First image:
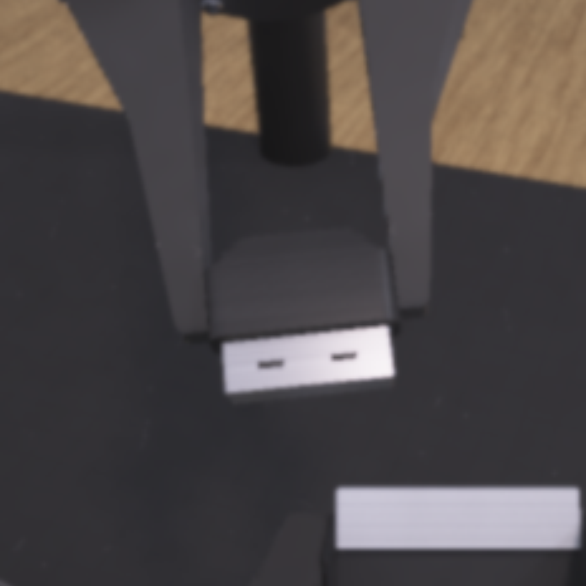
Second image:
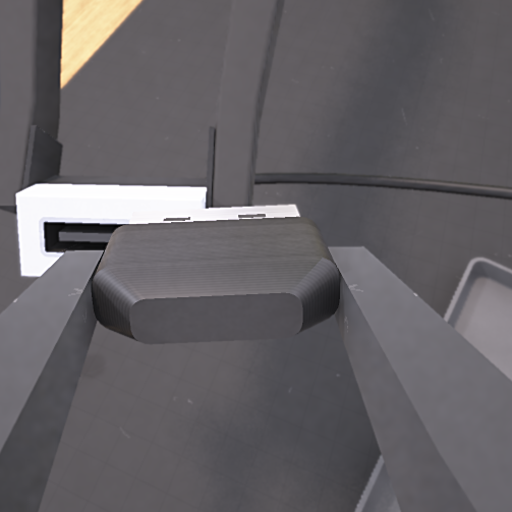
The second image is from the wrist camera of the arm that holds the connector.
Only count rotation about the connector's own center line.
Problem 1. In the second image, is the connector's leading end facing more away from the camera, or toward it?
away
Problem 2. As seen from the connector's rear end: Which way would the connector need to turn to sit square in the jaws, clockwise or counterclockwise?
clockwise
